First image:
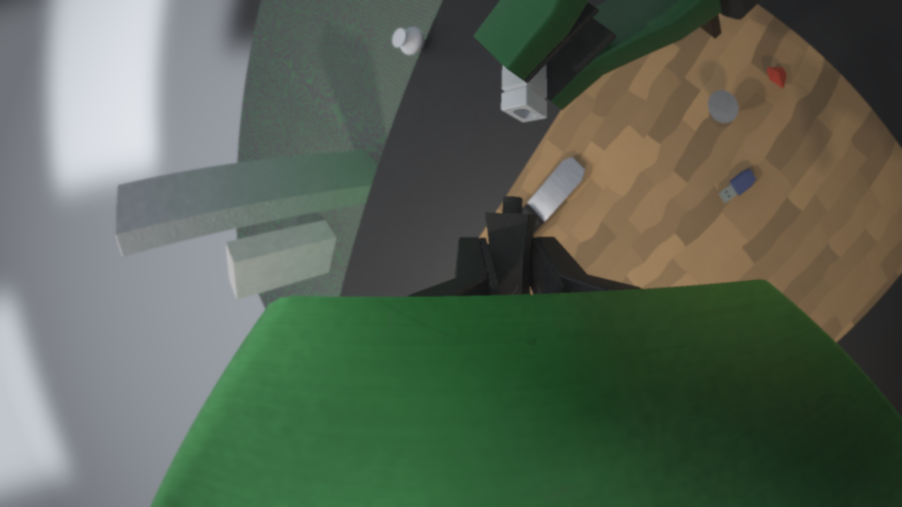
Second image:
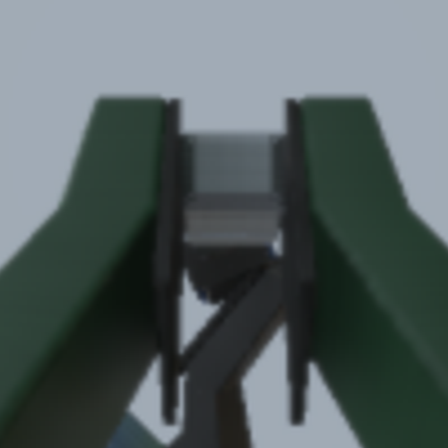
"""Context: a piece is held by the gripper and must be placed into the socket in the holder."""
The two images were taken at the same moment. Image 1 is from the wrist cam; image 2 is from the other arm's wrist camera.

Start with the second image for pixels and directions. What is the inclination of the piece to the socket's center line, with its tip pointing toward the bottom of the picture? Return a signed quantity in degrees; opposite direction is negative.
2
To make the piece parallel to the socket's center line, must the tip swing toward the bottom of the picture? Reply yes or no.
No
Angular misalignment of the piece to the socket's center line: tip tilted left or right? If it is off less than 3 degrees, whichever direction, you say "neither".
Left
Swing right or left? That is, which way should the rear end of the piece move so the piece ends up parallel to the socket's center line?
Left
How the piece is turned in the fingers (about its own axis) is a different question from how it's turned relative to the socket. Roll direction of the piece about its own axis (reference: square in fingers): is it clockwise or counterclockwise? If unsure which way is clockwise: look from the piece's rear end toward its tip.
Counterclockwise
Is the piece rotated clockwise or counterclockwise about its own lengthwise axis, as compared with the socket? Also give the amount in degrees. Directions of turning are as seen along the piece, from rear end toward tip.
Clockwise, 21 degrees
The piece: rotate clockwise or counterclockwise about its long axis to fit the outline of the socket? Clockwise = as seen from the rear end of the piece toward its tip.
Counterclockwise
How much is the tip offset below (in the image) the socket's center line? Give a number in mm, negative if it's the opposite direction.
-1.4
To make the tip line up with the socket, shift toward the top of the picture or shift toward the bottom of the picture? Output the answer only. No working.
Down
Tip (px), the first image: (513, 197)
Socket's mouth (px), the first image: (524, 114)
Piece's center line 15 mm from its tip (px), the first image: (510, 246)
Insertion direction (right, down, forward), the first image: [0.07, -1.00, -0.03]
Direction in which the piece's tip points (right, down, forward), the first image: [0.03, -0.99, -0.12]
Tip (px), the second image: (214, 237)
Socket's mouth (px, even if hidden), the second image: (231, 210)
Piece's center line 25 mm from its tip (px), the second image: (227, 256)
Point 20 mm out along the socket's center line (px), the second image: (230, 236)
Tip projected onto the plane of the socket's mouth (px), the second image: (213, 200)
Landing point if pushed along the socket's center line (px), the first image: (516, 111)
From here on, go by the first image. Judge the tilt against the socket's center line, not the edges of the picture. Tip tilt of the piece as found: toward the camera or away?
As found, the tip is tilted 6° toward the camera.
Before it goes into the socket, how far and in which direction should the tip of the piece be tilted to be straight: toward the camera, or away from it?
6° away from the camera
